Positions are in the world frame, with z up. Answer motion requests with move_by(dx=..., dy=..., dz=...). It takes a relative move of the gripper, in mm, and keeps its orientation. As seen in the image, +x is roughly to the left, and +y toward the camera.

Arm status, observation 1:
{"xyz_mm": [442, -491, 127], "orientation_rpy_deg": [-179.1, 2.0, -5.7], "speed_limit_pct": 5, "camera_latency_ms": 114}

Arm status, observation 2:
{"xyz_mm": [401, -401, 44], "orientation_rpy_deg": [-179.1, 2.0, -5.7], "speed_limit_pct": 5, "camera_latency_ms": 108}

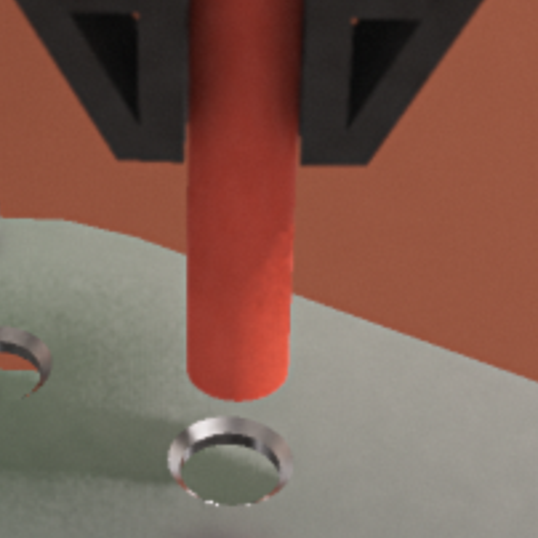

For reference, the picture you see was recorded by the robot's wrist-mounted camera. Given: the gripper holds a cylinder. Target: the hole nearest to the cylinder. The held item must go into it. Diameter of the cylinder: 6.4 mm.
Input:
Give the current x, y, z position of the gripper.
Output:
[401, -401, 44]

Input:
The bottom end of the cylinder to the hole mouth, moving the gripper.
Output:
move_by(dx=0, dy=0, dz=-8)

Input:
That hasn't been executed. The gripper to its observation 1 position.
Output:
move_by(dx=41, dy=-90, dz=83)
